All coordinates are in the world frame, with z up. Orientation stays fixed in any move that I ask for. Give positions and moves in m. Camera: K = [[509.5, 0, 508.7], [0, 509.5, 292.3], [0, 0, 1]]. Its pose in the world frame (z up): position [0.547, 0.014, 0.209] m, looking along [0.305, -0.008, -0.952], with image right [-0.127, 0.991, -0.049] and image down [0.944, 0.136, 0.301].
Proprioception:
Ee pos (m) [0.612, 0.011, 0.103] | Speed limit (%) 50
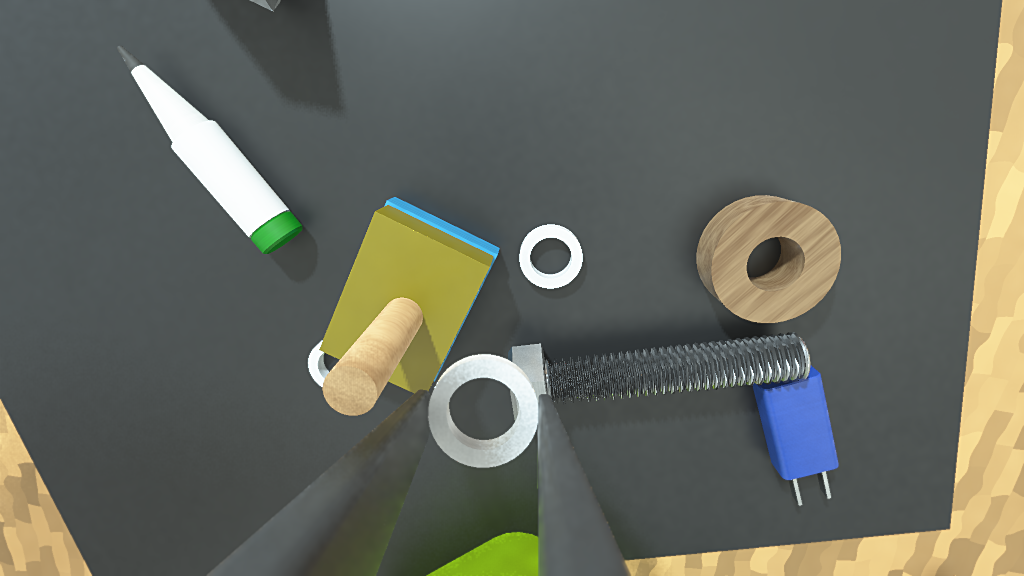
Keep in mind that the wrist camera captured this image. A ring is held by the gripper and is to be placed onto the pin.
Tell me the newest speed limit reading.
50%

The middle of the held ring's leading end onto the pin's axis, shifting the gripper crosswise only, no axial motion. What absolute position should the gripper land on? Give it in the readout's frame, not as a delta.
[0.620, -0.026, 0.103]
